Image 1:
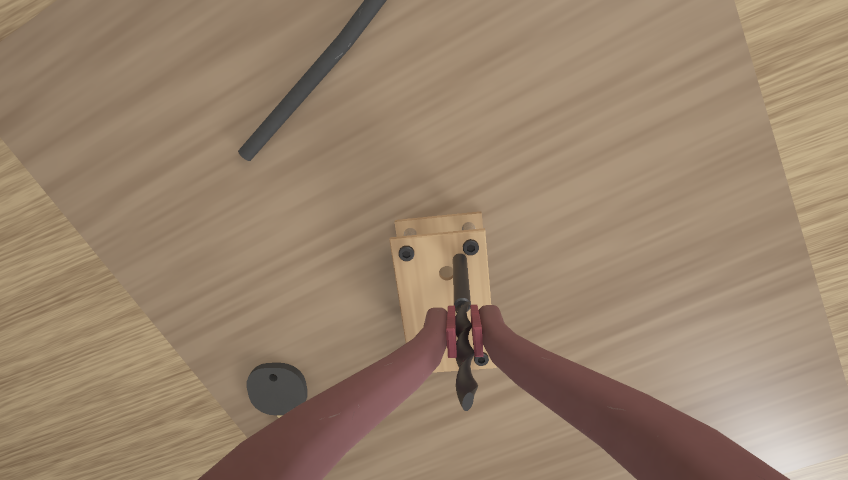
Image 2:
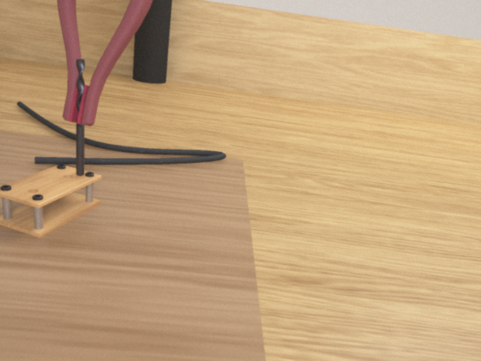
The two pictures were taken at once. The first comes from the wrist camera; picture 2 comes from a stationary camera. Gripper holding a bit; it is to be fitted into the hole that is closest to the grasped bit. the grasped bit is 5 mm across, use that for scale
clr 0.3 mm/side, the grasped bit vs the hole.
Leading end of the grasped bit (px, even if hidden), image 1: (459, 259)
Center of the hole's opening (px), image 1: (446, 273)
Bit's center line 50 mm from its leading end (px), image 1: (464, 337)
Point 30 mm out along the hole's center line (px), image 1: (446, 316)
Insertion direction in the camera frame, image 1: [0.05, -0.36, 0.93]
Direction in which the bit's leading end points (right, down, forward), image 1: [0.05, -0.36, 0.93]
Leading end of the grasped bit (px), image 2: (80, 174)
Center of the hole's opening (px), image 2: (68, 176)
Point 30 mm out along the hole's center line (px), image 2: (67, 131)
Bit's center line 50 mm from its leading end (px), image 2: (80, 99)
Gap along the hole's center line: 1 mm
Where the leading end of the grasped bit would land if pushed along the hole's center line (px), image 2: (80, 175)
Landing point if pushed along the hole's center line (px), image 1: (459, 258)
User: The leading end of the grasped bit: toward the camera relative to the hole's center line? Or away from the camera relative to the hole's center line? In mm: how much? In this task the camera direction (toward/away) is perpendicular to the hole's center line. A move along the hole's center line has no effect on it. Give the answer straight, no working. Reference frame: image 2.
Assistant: Away, 1 mm
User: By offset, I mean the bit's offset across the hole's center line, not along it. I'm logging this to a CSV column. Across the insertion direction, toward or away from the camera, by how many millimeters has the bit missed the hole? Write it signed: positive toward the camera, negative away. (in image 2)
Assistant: -1
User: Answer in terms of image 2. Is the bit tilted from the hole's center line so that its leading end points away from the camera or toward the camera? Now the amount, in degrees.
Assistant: 0°
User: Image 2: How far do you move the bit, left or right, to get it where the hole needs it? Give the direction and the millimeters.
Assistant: 7 mm left
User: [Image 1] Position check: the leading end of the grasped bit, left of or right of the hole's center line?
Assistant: Right
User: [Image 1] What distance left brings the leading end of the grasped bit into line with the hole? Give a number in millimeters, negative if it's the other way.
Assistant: 5
